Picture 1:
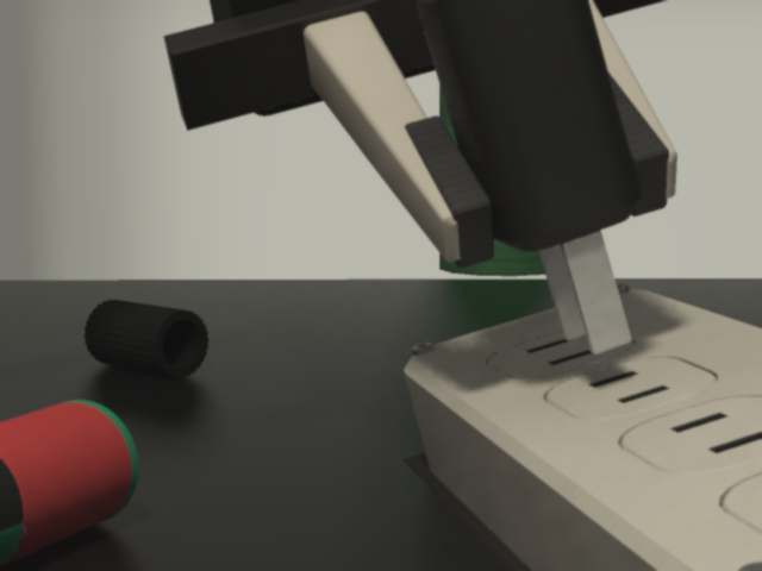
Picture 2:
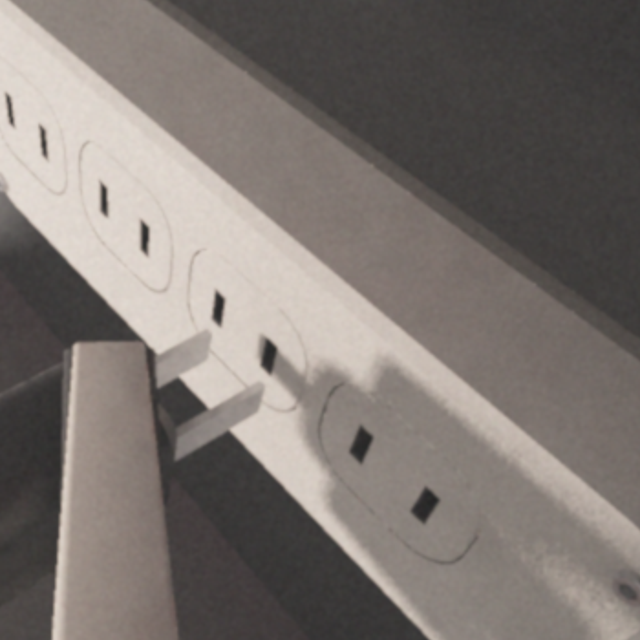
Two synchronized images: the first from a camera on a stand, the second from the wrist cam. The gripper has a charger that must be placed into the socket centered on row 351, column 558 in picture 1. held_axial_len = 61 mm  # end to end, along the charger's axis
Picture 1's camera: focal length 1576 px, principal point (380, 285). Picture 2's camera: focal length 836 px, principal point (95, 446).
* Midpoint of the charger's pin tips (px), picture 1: (597, 341)
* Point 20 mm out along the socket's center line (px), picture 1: (532, 242)
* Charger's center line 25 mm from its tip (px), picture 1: (554, 189)
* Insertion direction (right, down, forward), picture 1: [0.25, 0.95, 0.17]
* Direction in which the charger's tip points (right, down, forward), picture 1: [0.29, 0.94, 0.18]
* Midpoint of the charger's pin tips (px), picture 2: (234, 369)
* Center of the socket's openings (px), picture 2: (392, 474)
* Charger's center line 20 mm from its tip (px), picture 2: (131, 426)
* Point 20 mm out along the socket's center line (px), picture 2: (288, 546)
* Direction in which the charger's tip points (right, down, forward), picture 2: [0.83, -0.46, 0.32]
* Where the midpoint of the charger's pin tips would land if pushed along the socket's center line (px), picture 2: (267, 349)
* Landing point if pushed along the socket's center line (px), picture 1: (607, 382)
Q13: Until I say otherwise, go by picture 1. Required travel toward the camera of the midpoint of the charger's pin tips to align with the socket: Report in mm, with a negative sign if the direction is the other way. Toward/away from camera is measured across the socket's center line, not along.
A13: -27
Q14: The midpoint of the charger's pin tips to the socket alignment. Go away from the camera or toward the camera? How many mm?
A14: 27 mm away
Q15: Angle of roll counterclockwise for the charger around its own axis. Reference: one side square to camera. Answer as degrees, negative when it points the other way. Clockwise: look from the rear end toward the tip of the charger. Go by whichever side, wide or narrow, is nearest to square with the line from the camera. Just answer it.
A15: 16.5
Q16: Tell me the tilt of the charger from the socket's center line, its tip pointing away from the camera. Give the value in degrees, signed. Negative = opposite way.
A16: 1.0
